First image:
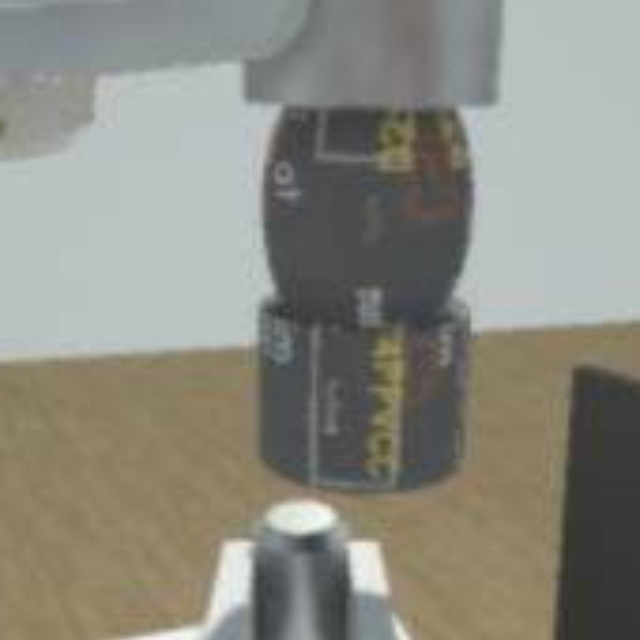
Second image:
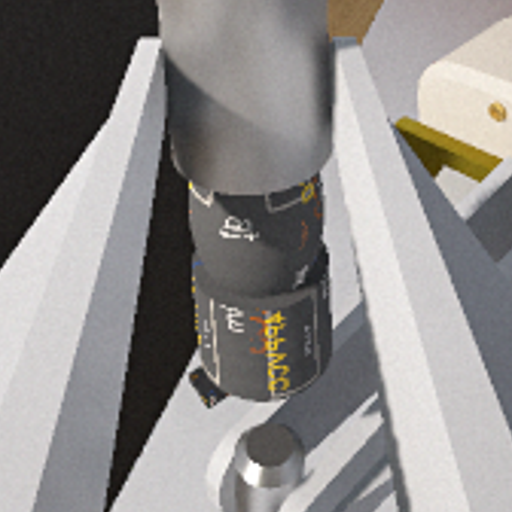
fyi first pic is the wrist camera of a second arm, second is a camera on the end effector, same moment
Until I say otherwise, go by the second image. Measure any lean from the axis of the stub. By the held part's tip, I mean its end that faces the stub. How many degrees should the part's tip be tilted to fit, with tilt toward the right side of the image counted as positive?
-2°

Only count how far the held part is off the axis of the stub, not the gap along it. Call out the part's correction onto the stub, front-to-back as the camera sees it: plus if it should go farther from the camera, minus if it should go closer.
-9.7 mm
